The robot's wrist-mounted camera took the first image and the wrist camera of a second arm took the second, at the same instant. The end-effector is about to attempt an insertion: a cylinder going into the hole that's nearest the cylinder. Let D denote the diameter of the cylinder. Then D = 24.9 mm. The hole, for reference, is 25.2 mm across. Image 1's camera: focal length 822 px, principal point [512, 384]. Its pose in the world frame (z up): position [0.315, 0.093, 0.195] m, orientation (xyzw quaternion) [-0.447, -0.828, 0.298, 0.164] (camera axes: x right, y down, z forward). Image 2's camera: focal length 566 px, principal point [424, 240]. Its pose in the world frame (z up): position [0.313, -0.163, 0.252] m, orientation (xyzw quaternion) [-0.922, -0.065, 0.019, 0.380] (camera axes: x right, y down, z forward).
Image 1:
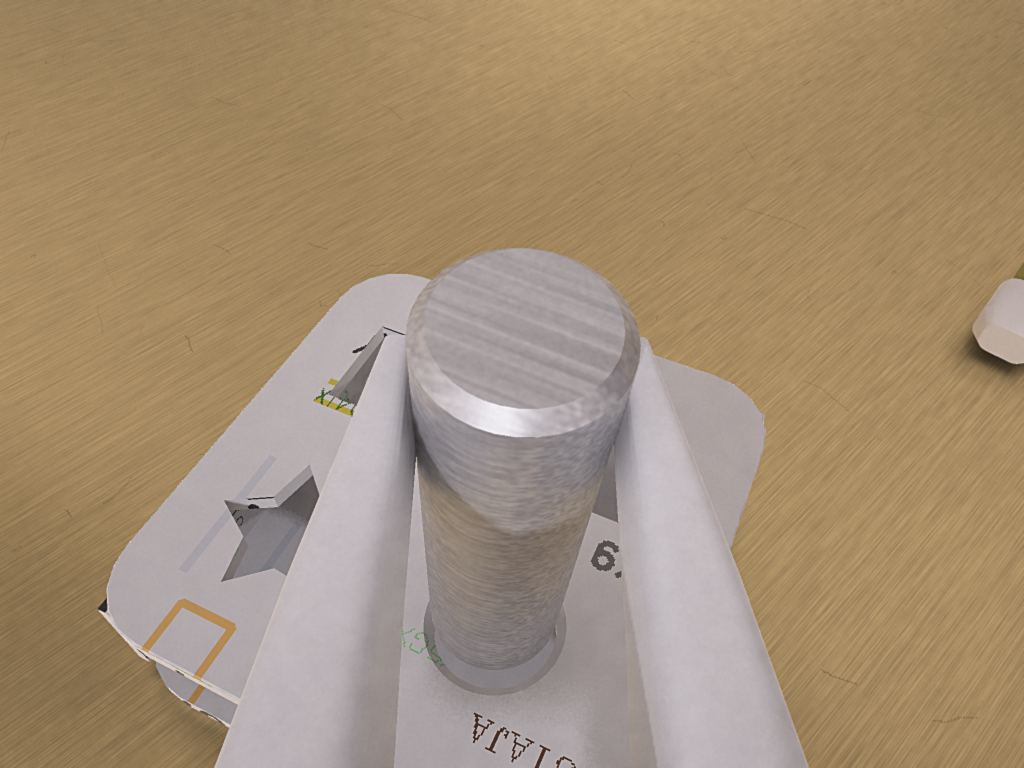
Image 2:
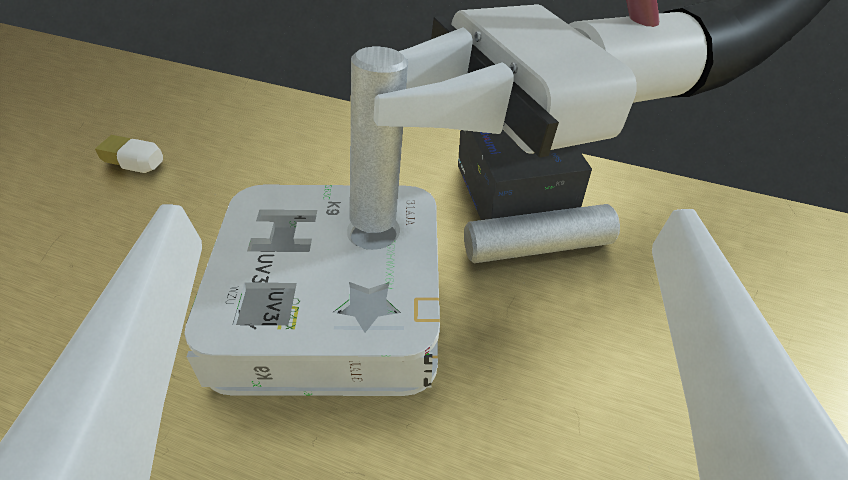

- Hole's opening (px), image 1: [495, 623]
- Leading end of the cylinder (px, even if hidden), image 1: [494, 607]
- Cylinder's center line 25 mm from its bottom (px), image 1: [499, 560]
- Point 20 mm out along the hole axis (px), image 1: [493, 578]
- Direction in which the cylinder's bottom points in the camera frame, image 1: [-0.05, 0.55, 0.83]
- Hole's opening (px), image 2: [373, 230]
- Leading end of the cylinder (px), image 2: [372, 220]
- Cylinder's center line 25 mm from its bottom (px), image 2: [374, 182]
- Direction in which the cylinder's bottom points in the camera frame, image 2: [-0.09, 0.76, 0.64]
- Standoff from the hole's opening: 7.4 mm
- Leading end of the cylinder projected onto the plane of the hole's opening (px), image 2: [373, 230]
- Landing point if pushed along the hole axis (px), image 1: [494, 623]

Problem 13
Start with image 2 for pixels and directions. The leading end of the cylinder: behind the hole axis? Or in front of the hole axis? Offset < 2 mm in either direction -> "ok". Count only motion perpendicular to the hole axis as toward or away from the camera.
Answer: ok

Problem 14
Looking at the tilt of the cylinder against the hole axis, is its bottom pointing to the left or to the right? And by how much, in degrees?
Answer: 5° left

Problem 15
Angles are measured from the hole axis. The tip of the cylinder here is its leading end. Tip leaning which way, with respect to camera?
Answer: Toward the camera.

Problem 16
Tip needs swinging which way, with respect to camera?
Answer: Away from the camera.
